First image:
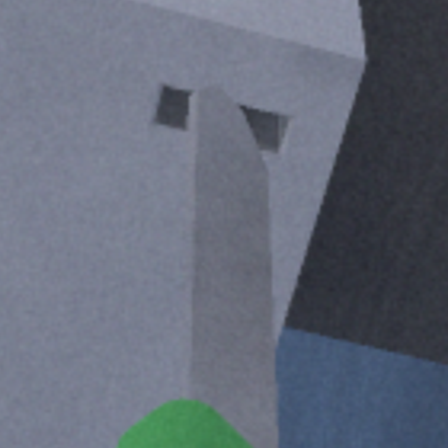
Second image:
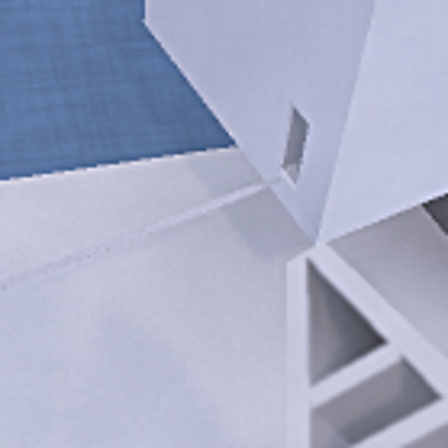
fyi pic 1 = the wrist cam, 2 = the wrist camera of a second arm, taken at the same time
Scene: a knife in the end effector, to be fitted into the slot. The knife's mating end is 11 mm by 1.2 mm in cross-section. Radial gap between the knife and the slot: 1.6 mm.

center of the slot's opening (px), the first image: [221, 121]
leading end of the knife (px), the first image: [228, 100]
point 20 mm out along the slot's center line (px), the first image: [221, 207]
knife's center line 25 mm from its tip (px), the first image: [229, 211]
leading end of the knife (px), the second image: [276, 180]
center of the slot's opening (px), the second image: [292, 147]
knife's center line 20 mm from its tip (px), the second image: [162, 224]
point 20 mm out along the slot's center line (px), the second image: [182, 189]
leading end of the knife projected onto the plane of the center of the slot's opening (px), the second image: [311, 167]
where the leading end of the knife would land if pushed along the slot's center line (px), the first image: [228, 74]

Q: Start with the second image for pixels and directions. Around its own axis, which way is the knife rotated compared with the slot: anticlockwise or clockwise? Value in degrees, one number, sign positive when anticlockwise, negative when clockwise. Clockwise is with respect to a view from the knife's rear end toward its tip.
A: -35

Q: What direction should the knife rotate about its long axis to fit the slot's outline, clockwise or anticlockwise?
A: anticlockwise

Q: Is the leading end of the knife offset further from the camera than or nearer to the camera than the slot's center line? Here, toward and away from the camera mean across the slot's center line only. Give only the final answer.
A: nearer

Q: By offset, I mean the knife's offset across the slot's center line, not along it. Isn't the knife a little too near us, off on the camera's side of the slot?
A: Yes

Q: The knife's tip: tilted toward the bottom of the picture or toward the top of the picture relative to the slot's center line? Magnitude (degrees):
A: 0°
